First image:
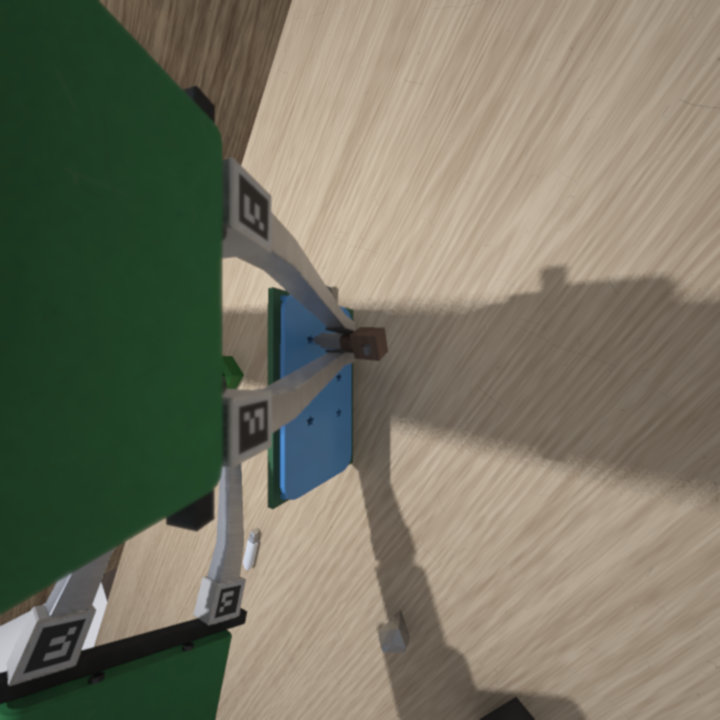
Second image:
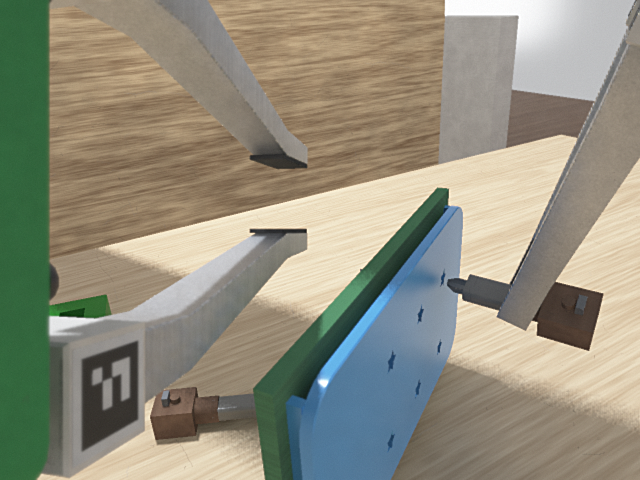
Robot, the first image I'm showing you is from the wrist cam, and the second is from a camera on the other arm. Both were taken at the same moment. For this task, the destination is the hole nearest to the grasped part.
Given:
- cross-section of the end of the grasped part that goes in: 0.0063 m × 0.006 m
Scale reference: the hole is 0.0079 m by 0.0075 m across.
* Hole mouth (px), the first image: (310, 339)
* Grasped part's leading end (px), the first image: (313, 339)
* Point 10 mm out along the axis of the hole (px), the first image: (321, 339)
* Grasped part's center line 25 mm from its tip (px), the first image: (343, 341)
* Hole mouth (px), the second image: (442, 278)
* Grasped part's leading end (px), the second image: (447, 282)
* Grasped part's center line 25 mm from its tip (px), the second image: (511, 299)
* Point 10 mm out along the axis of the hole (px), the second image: (468, 283)
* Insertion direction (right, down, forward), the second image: [-0.88, -0.15, 0.45]
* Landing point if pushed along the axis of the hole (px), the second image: (442, 281)
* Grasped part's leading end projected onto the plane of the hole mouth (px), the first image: (311, 340)
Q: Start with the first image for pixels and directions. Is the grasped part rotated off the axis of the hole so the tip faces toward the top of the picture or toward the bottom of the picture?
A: Up
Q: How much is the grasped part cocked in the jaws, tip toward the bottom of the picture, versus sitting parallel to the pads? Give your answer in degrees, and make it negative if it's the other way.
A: -5
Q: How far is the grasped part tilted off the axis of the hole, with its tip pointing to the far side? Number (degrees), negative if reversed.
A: -1
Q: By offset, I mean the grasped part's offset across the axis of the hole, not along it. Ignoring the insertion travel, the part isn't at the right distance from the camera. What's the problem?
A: It's too far from the camera.
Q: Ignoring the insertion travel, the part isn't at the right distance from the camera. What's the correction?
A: Bring it closer to the camera.
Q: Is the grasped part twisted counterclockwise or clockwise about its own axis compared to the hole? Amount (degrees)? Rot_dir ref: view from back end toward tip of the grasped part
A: 28° counterclockwise
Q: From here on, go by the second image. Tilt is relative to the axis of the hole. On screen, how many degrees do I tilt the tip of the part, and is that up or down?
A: 4°, down
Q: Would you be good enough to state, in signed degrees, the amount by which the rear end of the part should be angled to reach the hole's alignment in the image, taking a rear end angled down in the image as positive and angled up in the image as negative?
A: -4°
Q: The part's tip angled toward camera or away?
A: away
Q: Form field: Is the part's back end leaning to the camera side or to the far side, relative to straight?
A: The back end leans 3° to the camera side.
